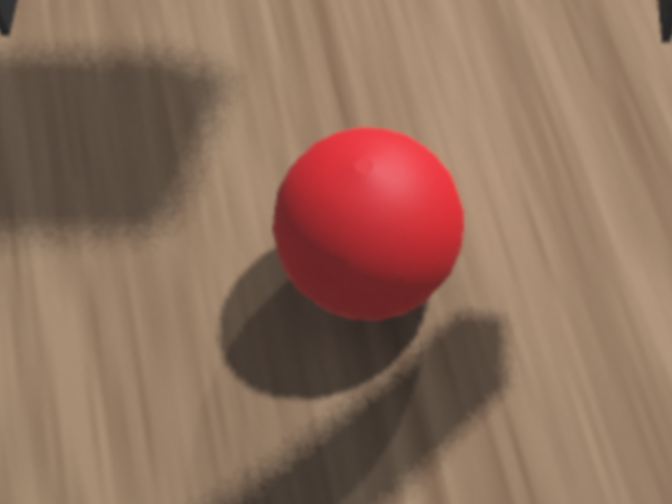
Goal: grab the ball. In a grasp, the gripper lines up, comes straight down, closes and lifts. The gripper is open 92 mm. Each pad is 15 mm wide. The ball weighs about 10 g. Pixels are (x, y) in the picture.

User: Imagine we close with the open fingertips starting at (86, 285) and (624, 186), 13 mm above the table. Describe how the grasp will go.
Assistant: It's held firmly, and lifts cleanly.
